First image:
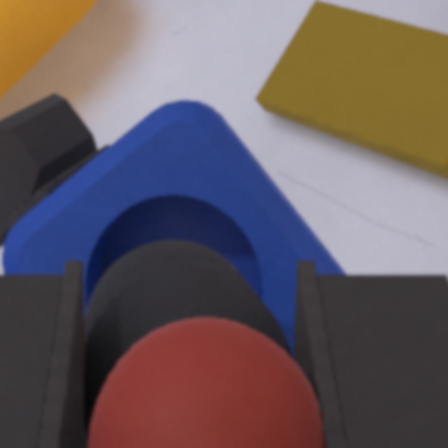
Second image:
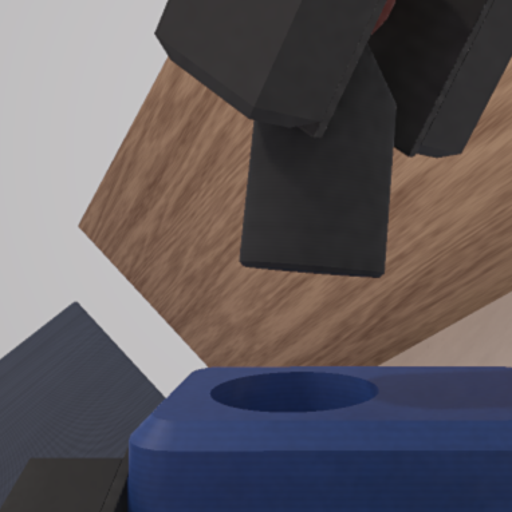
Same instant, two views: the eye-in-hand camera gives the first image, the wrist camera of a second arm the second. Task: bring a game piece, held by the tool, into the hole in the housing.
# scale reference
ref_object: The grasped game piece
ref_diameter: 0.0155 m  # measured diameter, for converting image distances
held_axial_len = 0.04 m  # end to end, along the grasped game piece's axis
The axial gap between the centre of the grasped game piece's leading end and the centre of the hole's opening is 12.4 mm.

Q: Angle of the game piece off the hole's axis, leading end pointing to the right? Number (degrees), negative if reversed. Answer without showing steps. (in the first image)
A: -8
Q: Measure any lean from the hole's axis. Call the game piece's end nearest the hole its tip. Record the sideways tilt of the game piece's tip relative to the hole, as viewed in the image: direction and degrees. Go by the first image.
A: Left, 8°
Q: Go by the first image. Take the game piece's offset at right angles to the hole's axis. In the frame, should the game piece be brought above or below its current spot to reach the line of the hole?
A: Above
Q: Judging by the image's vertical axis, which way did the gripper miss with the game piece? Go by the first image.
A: Down
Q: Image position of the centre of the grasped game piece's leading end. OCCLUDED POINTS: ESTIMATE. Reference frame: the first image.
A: (171,331)
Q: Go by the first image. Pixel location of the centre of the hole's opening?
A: (173,287)
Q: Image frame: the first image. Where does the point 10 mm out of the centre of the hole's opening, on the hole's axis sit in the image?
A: (165,306)
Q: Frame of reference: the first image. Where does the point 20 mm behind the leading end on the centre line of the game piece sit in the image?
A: (189,390)
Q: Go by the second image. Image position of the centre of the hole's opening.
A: (295,389)
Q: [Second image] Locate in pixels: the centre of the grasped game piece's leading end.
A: (311,272)
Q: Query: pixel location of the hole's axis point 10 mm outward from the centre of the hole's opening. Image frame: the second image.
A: (295,294)
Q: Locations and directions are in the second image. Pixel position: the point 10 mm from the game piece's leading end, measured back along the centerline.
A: (319,179)
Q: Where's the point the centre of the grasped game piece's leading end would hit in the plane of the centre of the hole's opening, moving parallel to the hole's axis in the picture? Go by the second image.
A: (311,390)
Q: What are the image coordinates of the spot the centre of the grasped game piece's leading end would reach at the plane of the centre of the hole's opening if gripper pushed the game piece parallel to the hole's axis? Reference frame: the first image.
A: (180,305)
